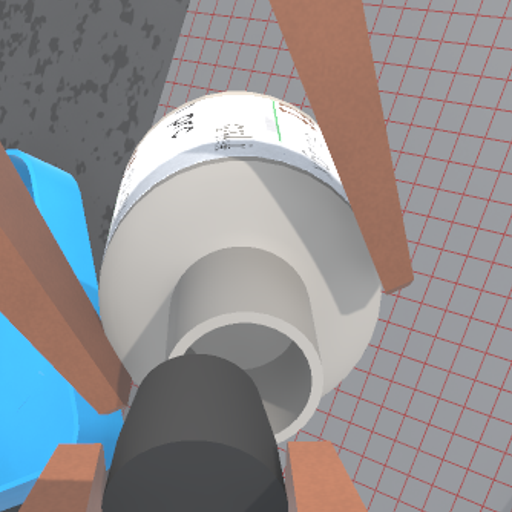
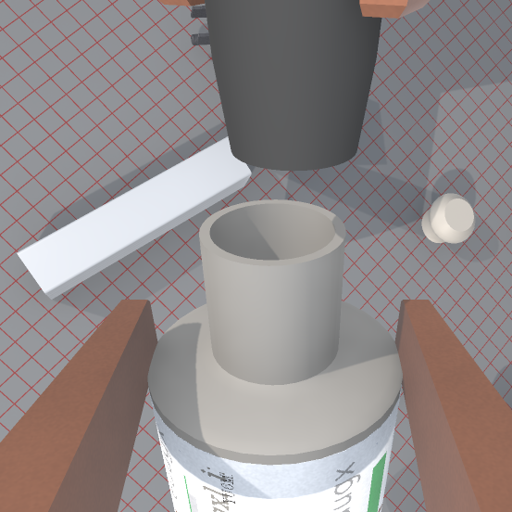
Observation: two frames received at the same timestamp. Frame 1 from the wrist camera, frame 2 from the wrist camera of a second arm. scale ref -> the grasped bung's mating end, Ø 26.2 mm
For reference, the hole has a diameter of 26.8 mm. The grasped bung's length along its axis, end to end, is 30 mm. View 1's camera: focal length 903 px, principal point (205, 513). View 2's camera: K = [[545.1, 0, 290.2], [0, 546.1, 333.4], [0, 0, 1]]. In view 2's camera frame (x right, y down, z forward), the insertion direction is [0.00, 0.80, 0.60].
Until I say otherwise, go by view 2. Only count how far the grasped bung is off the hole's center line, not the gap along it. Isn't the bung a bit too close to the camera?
Yes

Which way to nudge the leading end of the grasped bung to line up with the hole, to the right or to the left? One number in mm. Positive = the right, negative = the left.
-4.3

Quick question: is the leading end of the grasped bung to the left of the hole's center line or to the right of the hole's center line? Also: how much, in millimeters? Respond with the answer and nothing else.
4.3 mm right

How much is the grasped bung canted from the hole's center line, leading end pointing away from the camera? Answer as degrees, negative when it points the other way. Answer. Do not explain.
0

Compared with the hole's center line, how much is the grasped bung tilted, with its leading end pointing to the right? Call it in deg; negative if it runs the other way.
0
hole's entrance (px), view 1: (243, 385)
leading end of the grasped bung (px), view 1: (197, 410)
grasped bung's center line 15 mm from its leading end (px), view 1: (196, 461)
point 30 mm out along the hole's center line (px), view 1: (247, 476)
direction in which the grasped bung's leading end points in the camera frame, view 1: [0.01, -0.63, 0.78]
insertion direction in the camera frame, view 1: [0.01, -0.63, 0.78]
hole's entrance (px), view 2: (272, 229)
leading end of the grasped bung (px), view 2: (294, 148)
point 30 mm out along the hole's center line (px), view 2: (269, 77)
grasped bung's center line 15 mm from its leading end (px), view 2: (294, 53)
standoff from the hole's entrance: 20.6 mm
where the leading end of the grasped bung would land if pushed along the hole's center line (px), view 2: (293, 252)
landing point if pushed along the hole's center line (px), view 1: (199, 352)

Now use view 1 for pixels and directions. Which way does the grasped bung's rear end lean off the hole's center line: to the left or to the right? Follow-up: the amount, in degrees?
0°
